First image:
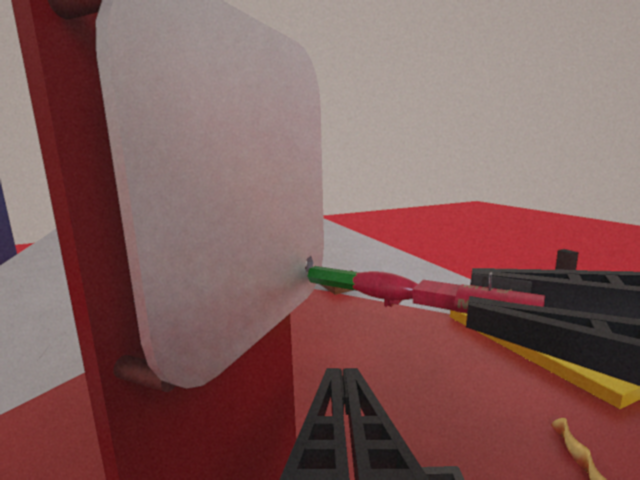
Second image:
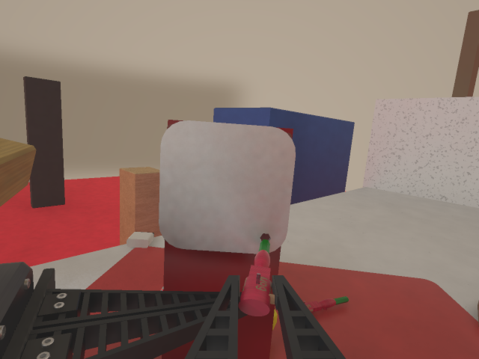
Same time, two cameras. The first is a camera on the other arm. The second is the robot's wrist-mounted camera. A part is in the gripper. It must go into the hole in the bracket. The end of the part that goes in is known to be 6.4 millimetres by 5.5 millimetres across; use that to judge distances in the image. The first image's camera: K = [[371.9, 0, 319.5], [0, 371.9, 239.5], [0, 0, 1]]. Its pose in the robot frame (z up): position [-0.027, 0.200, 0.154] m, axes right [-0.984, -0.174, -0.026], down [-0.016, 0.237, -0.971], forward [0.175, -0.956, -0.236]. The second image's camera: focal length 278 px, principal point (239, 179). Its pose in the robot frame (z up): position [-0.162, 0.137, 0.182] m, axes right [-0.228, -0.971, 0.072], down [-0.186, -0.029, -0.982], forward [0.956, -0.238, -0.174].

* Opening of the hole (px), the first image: (309, 265)
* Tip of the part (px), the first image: (311, 273)
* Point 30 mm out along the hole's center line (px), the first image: (393, 274)
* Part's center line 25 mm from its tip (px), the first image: (376, 284)
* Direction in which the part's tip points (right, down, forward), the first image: [-0.84, -0.09, 0.53]
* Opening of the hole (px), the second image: (265, 238)
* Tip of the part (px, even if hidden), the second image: (265, 243)
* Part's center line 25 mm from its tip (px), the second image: (262, 259)
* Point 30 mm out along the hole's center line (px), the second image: (270, 259)
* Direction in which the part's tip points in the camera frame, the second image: [0.16, -0.14, 0.98]
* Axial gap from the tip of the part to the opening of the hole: 1 mm
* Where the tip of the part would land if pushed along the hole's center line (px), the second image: (265, 242)
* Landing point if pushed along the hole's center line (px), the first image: (309, 273)
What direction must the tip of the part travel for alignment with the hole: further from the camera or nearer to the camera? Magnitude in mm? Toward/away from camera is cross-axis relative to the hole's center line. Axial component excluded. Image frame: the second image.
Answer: 3 mm nearer
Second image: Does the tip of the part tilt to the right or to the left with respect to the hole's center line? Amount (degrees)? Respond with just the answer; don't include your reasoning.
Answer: 8° right
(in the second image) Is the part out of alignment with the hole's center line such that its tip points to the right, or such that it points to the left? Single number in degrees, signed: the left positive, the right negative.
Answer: -8
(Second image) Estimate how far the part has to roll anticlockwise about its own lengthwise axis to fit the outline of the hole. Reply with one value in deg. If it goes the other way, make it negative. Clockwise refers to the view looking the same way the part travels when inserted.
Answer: 1
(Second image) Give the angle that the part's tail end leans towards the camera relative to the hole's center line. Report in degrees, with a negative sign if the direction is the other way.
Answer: 4
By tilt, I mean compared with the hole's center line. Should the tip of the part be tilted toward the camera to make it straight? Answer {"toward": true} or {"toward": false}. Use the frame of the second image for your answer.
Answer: {"toward": true}
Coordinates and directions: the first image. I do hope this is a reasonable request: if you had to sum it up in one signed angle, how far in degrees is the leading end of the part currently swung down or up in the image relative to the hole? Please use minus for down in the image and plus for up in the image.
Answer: +2°
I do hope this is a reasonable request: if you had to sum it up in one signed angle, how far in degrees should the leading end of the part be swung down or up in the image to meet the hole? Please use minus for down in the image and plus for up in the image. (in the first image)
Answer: -2°
